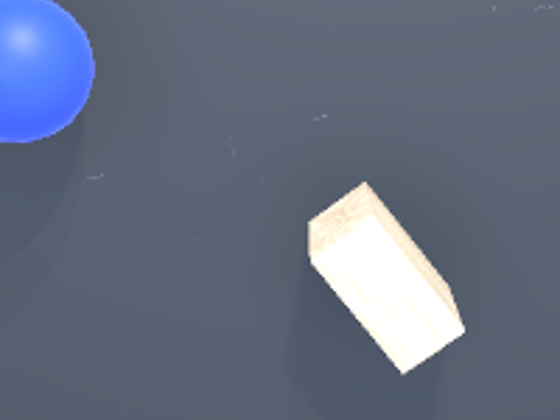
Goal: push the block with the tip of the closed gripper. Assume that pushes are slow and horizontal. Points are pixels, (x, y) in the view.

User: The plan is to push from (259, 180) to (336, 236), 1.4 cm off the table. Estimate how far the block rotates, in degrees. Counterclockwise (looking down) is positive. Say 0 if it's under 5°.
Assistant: 0
